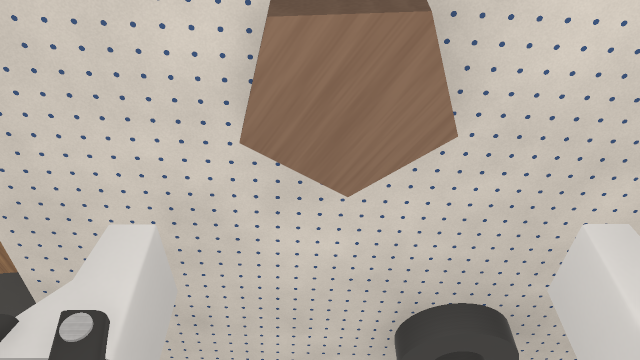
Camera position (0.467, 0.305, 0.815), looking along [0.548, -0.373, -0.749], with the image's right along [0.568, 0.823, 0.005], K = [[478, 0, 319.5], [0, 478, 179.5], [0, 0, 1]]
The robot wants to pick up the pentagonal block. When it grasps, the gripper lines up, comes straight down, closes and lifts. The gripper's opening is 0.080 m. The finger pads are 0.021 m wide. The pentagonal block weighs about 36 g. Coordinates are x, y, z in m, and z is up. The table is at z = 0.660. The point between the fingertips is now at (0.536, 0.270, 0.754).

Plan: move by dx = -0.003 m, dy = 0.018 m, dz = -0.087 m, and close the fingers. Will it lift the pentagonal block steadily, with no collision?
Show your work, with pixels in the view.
Open fingertips: (265, 20) and (513, 21)
Their height above the table: 0.006 m
Way in: a finger hits the pentagonal block at (264, 62).
Answer: No

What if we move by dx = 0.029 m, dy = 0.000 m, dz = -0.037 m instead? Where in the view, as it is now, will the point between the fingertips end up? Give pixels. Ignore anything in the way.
(407, 211)

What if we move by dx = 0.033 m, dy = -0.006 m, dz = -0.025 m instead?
(400, 258)

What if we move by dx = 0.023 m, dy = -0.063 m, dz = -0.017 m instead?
(223, 330)
